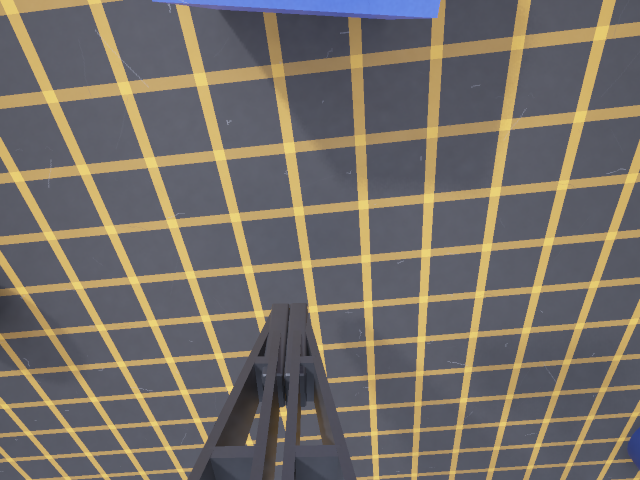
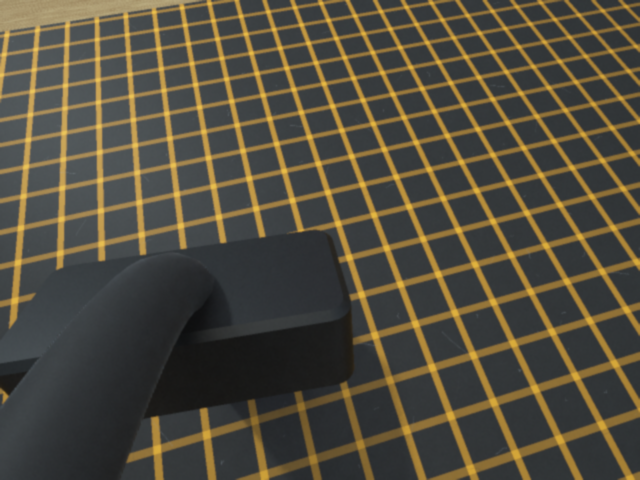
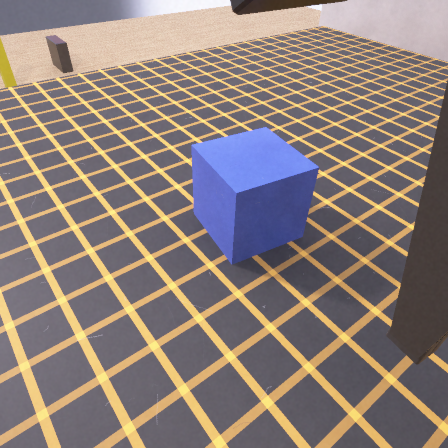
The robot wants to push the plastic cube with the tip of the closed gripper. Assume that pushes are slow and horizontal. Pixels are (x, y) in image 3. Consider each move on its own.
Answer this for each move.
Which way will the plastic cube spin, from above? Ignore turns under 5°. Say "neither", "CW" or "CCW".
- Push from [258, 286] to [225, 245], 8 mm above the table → CW
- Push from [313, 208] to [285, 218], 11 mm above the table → CW
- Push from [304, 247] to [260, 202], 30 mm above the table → neither
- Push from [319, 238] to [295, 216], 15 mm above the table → CCW
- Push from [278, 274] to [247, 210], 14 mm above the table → neither
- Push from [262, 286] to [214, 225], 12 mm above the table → CW
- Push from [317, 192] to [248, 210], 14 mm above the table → neither
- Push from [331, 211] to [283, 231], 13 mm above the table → CW
